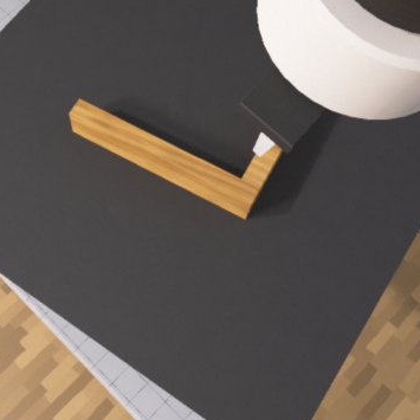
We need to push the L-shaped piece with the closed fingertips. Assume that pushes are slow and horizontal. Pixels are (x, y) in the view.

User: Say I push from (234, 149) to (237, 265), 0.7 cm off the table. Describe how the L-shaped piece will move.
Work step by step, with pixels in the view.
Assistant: In the view, it goes mostly down.
The center of mass is at (202, 154). Projected to the push's height, it's at (201, 158).
The push's line passes right of the center of mass.
Pushing down, right of the center of mass, turns it clockwise.
Answer: It slides, and turns clockwise by about 25° (seen from above).
